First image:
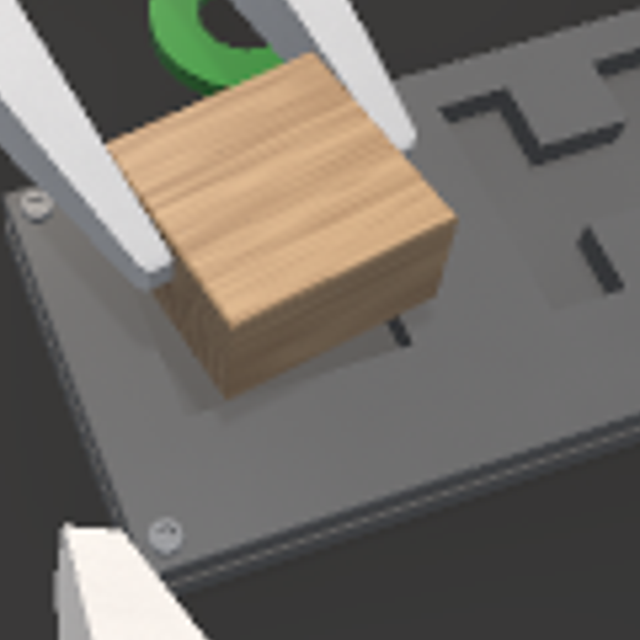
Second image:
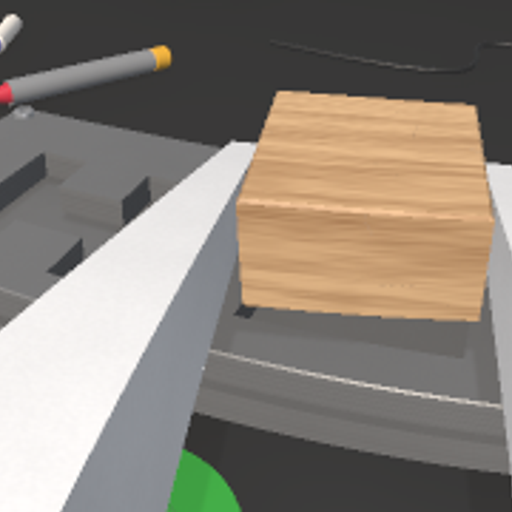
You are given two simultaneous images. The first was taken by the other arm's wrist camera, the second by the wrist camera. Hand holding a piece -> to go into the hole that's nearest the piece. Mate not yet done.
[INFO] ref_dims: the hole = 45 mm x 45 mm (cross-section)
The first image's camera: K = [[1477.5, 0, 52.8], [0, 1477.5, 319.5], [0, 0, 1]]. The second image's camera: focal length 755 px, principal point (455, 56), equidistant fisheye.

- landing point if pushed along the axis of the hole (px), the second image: (364, 273)
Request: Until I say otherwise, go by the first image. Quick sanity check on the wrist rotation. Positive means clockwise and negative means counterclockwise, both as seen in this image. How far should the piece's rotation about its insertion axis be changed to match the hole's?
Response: 10°
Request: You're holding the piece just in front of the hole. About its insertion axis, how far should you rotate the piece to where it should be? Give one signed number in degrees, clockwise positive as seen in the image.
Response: +10°
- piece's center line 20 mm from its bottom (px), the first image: (273, 195)
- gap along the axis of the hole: 6.8 mm
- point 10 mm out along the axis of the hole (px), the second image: (372, 236)
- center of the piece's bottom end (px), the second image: (366, 247)
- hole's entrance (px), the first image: (254, 279)
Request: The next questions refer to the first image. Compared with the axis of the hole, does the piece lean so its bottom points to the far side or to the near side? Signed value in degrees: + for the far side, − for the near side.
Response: -4
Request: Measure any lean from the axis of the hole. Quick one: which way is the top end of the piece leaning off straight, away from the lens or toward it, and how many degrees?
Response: Away from the lens, 4°
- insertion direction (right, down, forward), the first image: [0.03, 0.47, 0.88]
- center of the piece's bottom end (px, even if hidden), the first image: (266, 261)
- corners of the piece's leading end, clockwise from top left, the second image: (280, 184), (462, 197), (475, 321), (246, 305)
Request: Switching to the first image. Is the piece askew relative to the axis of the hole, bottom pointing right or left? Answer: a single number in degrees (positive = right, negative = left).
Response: 3
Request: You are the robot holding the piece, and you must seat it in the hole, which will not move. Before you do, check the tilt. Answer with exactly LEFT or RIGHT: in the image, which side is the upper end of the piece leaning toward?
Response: LEFT
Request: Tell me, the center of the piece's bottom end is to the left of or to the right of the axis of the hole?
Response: right
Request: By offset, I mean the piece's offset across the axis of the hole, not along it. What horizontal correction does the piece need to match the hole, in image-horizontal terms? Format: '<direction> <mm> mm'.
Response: left 1.4 mm
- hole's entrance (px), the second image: (370, 275)
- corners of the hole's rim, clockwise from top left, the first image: (103, 217), (317, 153), (413, 344), (185, 417)
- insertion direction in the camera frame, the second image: [-0.11, 0.95, 0.29]
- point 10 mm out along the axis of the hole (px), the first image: (259, 252)
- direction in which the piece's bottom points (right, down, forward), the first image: [0.05, 0.54, 0.84]
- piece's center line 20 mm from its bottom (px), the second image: (370, 166)
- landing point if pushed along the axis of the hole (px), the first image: (262, 279)
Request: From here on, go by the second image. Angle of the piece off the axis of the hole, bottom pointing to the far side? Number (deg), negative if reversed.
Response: 5
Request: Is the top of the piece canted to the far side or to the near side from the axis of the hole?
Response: near side
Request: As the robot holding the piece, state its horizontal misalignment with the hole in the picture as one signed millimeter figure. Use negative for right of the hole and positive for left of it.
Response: +1.3 mm
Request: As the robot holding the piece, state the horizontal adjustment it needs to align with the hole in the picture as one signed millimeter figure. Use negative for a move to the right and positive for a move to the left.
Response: -1.3 mm
